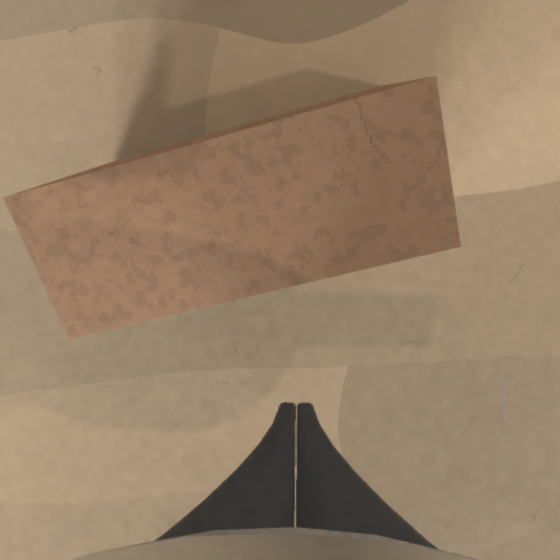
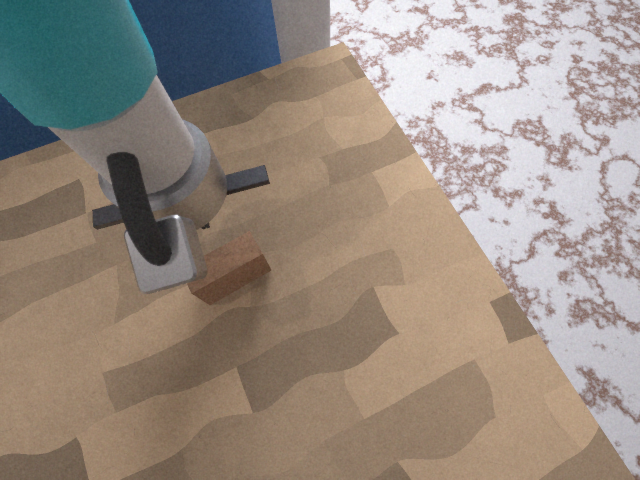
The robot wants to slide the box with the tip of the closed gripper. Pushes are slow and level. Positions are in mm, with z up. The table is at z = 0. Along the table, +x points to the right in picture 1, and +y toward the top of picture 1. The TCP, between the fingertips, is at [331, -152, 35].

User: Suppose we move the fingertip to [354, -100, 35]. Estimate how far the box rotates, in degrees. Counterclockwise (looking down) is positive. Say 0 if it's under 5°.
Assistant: 26

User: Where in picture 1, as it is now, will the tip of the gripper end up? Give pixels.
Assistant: [443, 136]

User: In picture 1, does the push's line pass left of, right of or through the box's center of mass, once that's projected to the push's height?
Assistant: Right of it
